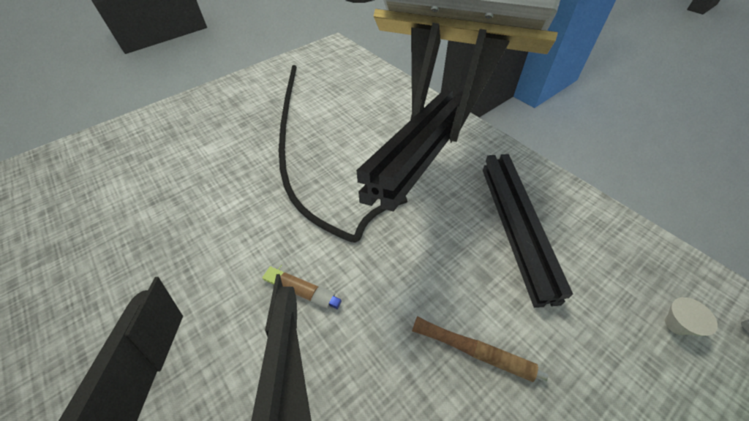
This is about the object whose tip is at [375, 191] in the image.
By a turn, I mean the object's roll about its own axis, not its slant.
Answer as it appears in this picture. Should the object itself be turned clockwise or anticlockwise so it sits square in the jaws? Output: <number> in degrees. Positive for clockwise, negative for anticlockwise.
7
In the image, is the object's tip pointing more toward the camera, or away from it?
Toward
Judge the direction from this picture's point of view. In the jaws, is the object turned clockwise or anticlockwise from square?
Anticlockwise
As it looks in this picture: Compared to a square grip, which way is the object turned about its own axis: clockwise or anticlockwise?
Anticlockwise
